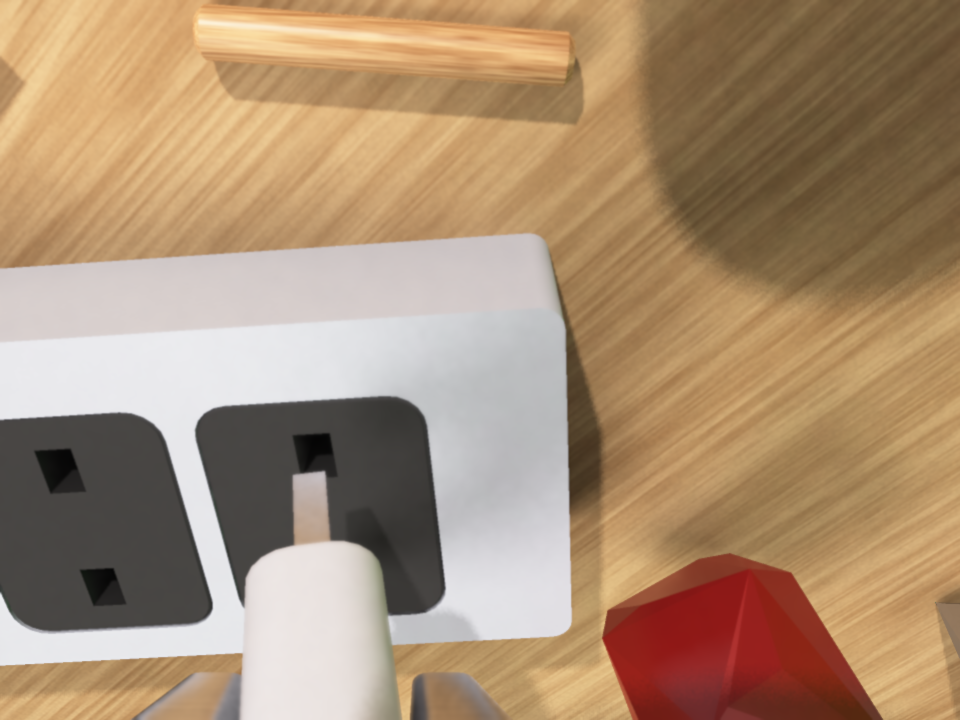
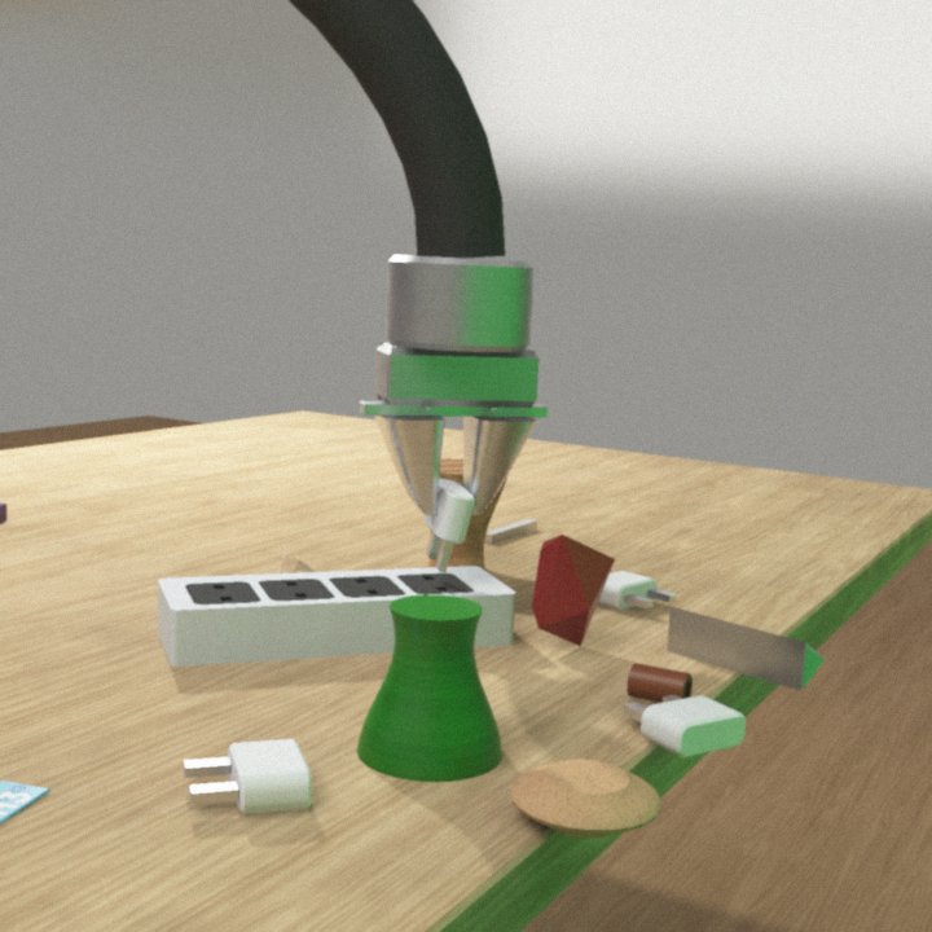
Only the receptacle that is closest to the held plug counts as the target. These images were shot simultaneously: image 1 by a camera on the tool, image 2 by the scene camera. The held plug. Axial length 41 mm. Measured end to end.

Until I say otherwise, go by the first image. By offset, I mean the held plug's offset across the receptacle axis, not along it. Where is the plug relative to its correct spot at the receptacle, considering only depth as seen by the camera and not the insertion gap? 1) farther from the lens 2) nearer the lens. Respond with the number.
2
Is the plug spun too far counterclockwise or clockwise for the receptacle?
Clockwise
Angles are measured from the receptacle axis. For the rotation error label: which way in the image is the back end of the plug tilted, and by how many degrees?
Right, 11.3°
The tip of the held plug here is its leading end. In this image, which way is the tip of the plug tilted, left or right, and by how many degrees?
Left, 11.3 degrees
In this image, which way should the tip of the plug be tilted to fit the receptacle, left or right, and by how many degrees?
Right, 11.3 degrees
